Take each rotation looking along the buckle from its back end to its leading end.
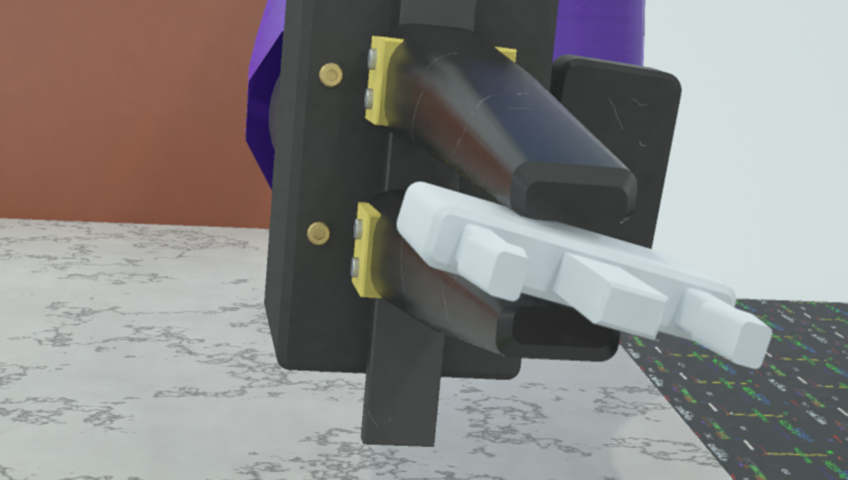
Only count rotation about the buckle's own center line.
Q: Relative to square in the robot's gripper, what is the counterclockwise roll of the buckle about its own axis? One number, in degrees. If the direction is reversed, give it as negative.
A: 12
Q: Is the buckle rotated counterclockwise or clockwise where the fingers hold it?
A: counterclockwise
